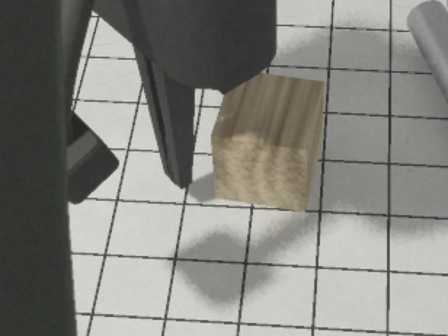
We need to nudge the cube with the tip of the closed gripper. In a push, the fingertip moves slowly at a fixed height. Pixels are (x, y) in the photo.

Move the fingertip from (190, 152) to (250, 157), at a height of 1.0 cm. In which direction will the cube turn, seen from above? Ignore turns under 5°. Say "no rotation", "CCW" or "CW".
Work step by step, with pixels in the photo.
In the photo, it goes mostly right.
The center of mass is at (269, 140). Projected to the push's height, it's at (269, 158).
The push's line passes through the center of mass.
Pushing right, through the center of mass, slides it with almost no turn.
Answer: no rotation
